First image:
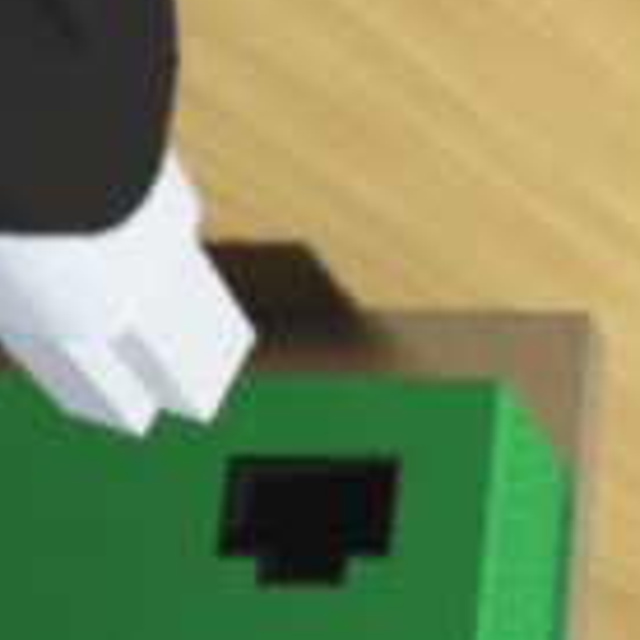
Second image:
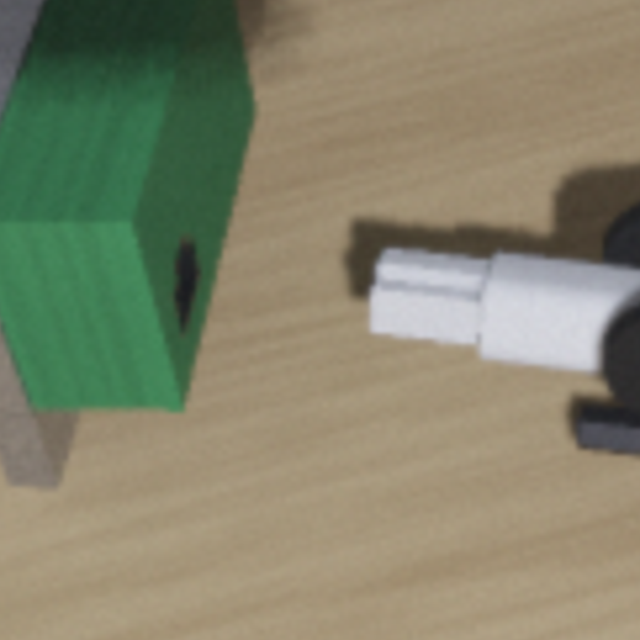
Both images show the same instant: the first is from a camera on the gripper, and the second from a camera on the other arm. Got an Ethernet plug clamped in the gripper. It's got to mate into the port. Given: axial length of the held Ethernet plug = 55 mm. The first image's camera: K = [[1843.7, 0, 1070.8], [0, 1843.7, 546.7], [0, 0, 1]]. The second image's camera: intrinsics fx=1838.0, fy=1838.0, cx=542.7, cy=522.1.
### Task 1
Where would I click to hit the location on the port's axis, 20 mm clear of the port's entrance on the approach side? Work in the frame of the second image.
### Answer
(330, 286)

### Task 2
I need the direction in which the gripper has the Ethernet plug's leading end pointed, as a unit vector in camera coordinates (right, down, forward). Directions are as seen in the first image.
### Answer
[-0.12, 0.35, 0.93]

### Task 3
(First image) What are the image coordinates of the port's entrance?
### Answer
(309, 506)

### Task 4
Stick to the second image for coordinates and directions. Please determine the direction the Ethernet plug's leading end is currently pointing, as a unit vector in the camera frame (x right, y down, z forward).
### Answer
[-0.99, -0.13, 0.08]

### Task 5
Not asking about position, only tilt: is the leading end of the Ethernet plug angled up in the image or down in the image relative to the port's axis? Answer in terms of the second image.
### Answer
Up

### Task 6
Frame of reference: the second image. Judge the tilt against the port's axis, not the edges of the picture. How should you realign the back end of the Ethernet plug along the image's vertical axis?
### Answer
Tilt it up

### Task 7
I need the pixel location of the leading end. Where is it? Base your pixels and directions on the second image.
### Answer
(379, 291)

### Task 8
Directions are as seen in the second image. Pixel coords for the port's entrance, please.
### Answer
(187, 284)

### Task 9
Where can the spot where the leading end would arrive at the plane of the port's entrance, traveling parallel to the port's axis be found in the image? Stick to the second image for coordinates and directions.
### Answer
(190, 289)

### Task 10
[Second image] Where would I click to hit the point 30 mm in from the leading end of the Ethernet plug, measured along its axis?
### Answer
(594, 318)

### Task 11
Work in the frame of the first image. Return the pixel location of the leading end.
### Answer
(146, 351)

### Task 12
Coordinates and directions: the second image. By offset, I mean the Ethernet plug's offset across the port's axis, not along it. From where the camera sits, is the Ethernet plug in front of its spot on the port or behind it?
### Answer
behind

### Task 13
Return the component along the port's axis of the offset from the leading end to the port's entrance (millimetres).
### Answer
26.6 mm

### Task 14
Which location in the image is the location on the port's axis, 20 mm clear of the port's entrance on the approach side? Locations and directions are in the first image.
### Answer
(201, 414)

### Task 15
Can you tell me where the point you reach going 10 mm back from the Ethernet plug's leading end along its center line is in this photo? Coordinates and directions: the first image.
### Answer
(88, 276)

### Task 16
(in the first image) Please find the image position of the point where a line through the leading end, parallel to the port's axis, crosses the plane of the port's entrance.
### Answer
(299, 484)

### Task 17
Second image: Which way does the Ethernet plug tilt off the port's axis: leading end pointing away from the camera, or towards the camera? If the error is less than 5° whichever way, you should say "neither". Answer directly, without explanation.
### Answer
neither

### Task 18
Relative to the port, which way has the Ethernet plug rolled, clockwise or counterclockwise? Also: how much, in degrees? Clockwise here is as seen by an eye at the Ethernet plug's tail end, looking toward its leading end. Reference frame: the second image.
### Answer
Clockwise, 17.4°

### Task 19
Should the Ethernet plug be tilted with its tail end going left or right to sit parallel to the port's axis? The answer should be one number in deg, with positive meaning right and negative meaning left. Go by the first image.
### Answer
-5.4

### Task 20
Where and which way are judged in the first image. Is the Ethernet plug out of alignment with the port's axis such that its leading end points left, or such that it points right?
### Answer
Left
